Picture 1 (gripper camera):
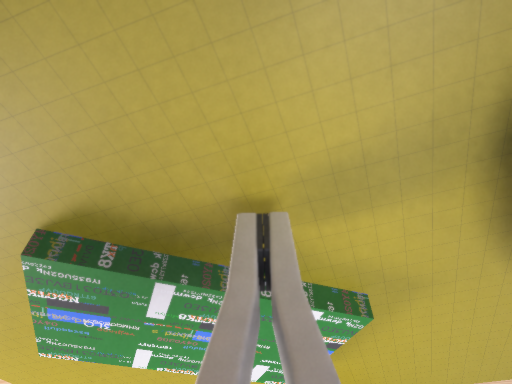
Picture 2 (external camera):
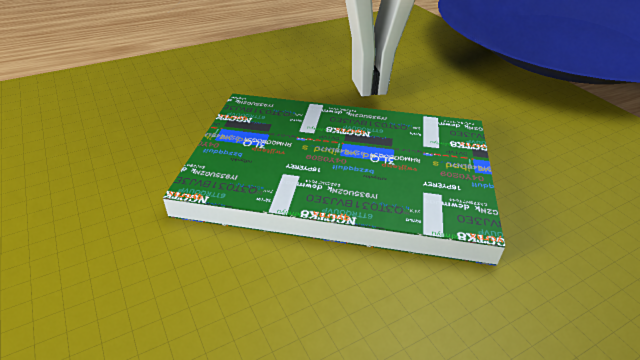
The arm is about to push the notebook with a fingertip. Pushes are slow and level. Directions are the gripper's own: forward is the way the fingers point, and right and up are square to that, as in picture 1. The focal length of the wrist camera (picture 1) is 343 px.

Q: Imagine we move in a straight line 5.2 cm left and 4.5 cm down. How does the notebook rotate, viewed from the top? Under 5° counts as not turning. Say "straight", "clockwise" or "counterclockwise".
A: counterclockwise
